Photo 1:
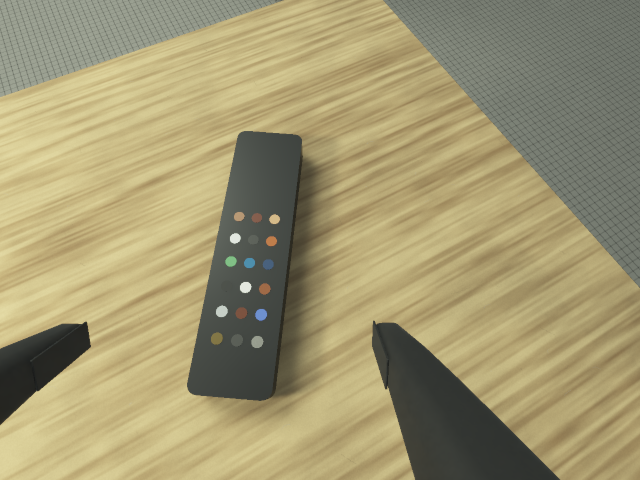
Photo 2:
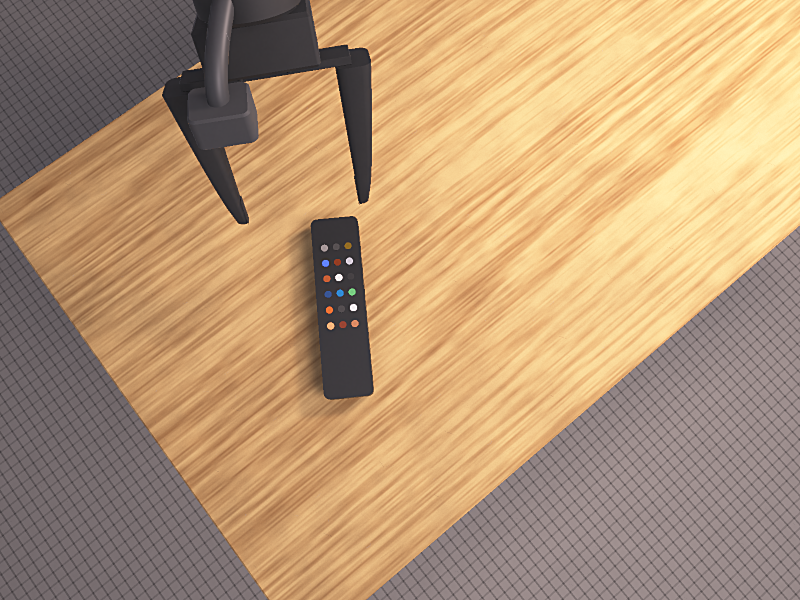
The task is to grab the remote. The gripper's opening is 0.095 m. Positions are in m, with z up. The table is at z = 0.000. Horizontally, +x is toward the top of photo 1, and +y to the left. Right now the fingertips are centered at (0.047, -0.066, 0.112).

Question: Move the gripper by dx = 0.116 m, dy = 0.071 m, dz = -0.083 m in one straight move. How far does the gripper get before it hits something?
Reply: All the way

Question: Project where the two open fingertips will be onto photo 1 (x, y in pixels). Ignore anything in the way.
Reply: (97, 172) and (239, 172)

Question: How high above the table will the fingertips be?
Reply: 0.029 m

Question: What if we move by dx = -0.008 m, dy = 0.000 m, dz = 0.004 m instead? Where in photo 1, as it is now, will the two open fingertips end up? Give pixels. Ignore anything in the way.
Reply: (75, 358) and (375, 357)

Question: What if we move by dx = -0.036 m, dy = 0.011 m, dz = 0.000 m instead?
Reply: (20, 460) and (341, 457)

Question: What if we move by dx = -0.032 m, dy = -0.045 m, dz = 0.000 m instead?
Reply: (213, 443) and (524, 441)

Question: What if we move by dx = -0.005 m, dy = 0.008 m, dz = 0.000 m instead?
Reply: (60, 349) and (348, 348)
